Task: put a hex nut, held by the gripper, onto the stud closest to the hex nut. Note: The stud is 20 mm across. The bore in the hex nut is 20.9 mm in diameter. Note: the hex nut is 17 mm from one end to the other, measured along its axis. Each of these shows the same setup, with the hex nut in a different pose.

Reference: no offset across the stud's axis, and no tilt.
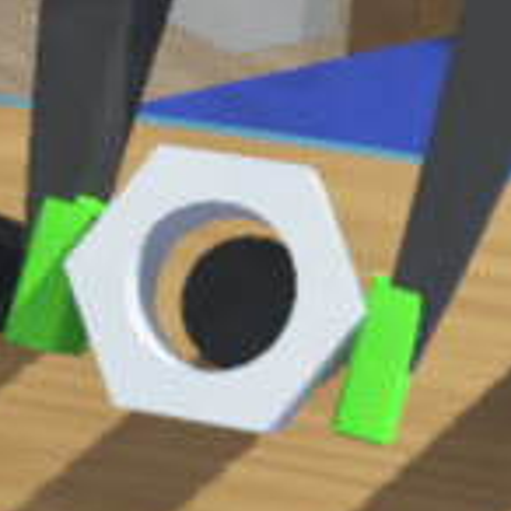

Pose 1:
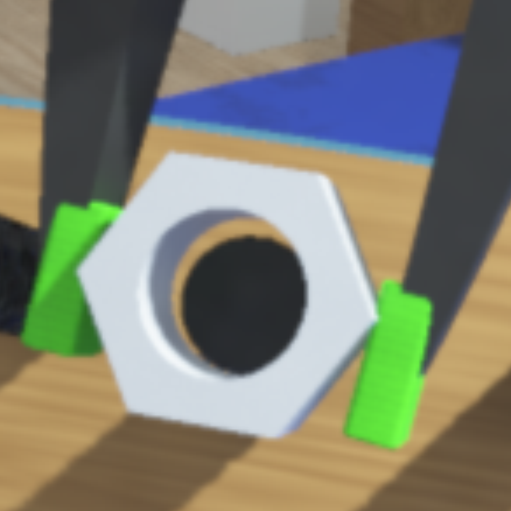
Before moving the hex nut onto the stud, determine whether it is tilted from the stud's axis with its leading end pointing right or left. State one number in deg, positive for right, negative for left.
2

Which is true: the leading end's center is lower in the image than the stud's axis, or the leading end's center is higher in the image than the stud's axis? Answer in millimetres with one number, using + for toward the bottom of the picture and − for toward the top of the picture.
-0.2

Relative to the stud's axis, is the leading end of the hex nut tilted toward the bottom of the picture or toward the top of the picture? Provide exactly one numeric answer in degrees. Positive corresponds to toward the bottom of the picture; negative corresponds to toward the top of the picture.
-3

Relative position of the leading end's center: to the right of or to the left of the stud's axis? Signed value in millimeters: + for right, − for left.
1.8
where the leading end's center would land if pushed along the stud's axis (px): [260, 302]

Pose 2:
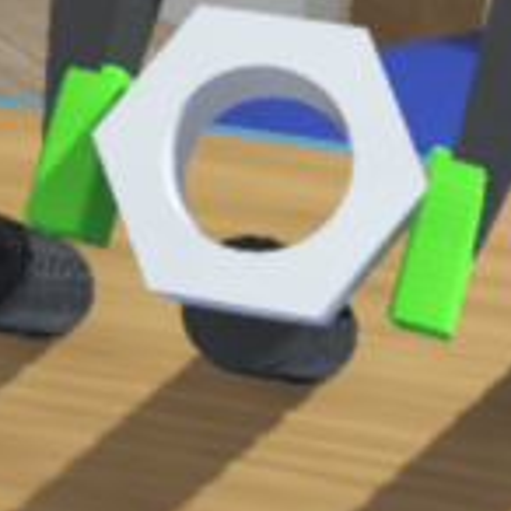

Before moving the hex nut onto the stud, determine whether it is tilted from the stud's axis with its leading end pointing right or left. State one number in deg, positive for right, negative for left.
-3

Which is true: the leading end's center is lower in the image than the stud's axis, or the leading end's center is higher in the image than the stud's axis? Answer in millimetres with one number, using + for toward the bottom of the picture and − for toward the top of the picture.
-12.4

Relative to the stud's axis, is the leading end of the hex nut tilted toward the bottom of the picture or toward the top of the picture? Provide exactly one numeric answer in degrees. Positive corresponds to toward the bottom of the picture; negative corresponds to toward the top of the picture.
0

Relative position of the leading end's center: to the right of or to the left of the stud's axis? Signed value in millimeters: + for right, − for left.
7.5
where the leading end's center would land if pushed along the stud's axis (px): [300, 214]

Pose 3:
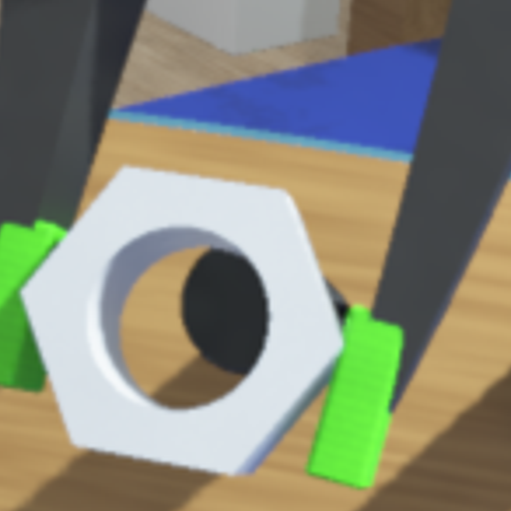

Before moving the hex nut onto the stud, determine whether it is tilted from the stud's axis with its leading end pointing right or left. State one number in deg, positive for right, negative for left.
-1

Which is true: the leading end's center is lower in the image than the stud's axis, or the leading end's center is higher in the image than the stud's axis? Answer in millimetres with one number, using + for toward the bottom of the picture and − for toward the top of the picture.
5.1

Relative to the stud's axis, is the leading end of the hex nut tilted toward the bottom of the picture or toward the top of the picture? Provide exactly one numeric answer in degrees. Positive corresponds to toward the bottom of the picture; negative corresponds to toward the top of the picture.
2

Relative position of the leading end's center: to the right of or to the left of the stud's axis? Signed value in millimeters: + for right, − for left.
-1.8
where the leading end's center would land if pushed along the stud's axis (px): [234, 340]

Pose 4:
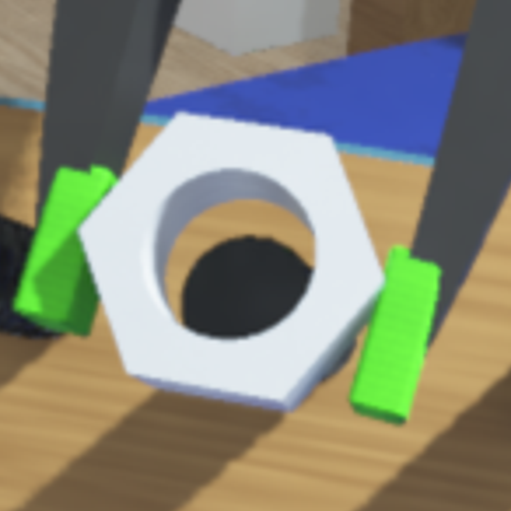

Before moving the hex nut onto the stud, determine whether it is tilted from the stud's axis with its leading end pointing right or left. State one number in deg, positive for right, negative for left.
-2

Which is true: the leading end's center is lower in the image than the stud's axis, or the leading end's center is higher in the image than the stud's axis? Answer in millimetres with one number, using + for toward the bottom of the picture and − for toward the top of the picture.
-2.3

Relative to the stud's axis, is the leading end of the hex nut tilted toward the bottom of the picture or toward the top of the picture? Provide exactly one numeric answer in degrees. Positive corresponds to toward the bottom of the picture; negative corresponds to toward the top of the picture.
5

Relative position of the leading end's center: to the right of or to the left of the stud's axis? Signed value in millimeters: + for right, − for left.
1.8
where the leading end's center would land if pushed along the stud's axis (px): [260, 287]

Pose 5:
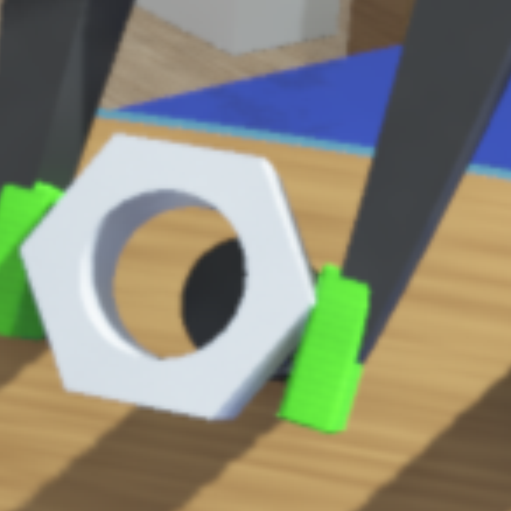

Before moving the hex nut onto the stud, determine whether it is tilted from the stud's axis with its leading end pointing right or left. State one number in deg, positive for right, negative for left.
1

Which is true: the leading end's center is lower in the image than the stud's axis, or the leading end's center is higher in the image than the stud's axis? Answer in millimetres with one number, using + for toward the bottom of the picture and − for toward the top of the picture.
-1.9

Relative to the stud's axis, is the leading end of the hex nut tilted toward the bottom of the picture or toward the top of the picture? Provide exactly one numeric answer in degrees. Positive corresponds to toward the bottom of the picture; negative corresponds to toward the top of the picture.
0

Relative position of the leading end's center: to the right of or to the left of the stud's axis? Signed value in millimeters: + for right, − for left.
-6.1
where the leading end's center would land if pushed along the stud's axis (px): [203, 291]

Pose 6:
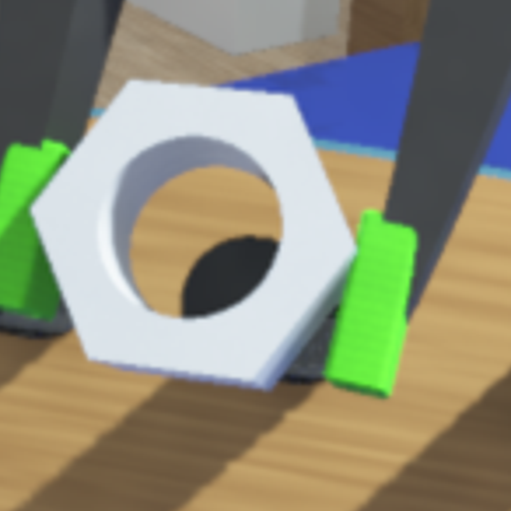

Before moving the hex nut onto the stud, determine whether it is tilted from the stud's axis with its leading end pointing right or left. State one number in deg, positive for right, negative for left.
-1

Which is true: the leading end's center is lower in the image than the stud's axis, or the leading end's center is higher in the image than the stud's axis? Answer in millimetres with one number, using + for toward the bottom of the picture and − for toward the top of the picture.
-4.7

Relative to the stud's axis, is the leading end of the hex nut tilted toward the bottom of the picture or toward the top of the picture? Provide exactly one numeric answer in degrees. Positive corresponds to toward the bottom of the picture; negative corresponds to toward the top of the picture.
3

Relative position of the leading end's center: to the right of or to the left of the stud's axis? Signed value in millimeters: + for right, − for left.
-0.3
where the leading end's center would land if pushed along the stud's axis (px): [245, 269]

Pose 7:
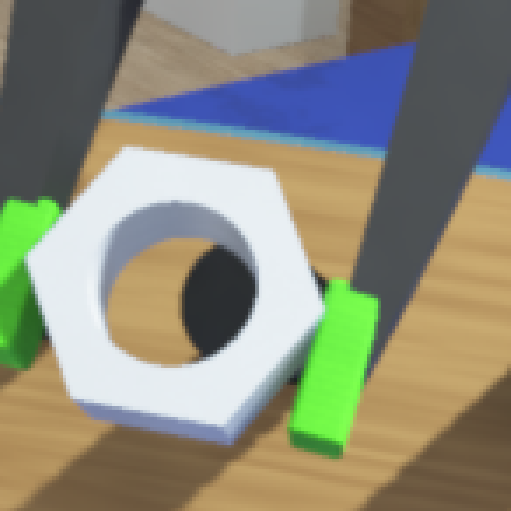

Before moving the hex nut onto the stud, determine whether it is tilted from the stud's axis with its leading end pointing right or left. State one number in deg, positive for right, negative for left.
-6

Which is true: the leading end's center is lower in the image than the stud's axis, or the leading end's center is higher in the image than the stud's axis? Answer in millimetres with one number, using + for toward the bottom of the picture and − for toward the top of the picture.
2.0

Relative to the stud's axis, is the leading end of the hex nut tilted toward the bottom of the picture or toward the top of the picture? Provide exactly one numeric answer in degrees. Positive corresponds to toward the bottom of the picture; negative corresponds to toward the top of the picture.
9

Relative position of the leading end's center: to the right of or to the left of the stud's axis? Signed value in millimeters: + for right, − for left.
-6.5
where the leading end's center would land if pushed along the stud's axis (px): [200, 318]
